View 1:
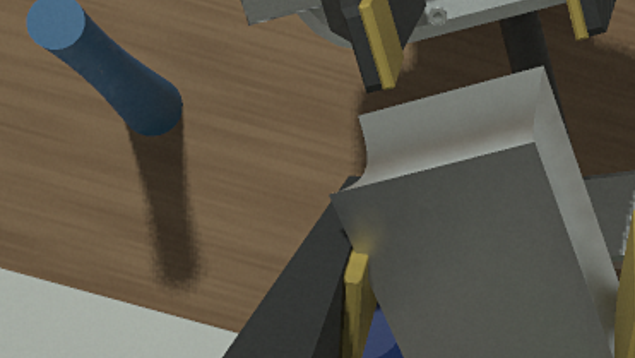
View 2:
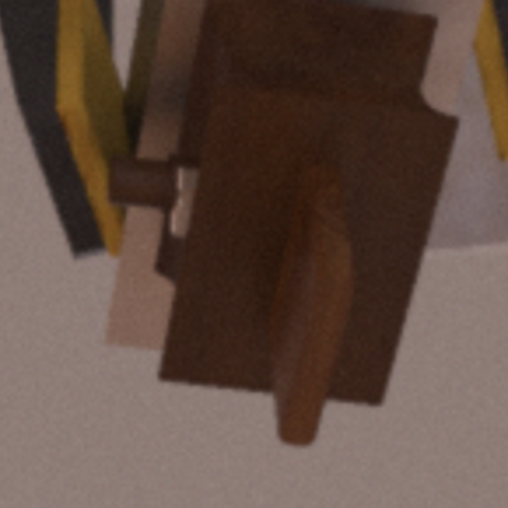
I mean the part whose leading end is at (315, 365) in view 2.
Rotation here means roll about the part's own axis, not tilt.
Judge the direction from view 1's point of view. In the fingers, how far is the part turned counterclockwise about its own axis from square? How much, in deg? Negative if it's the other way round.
24.9
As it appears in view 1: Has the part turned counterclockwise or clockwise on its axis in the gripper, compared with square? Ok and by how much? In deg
24.9° counterclockwise
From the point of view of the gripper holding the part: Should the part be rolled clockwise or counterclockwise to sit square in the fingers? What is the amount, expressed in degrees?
24.9° clockwise
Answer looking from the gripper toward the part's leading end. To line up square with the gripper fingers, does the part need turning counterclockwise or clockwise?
Clockwise
